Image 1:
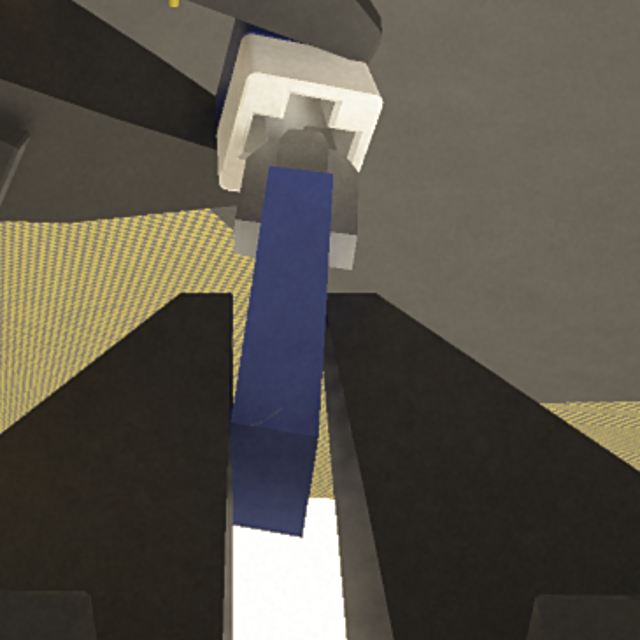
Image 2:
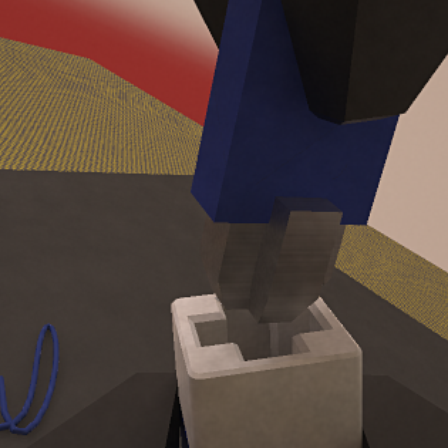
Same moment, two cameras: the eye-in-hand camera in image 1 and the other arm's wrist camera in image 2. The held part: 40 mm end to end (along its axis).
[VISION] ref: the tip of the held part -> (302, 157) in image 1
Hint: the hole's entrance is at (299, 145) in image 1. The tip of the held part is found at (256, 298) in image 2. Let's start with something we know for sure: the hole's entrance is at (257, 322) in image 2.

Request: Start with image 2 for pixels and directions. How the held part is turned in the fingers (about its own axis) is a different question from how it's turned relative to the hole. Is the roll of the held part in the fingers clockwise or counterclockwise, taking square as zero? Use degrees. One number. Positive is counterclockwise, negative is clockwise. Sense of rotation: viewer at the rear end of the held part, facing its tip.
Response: -2

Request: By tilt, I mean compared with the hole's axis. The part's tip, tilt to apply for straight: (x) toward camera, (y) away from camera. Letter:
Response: x

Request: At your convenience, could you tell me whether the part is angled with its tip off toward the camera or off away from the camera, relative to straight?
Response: Away

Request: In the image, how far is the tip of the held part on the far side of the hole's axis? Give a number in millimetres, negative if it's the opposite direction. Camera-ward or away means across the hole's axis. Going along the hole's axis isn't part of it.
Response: 0

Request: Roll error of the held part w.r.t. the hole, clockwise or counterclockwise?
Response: Counterclockwise

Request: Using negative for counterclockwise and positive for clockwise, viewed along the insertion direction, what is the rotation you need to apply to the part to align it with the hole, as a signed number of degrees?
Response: +11°

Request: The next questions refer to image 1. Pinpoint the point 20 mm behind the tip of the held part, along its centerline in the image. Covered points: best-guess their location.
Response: (289, 288)

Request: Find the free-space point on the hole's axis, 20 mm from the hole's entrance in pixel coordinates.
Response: (322, 246)

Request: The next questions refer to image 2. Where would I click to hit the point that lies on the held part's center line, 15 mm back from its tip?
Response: (287, 174)

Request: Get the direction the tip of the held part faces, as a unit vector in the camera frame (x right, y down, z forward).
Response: [-0.19, 0.93, 0.32]

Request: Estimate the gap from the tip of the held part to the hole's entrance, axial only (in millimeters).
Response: 3 mm

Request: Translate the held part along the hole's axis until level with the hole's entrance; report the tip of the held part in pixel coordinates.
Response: (257, 322)

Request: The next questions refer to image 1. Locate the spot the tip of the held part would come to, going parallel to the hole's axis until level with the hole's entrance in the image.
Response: (299, 145)

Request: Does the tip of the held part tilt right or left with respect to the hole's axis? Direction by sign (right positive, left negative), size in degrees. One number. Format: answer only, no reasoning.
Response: 13

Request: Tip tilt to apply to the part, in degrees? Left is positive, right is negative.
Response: +13°
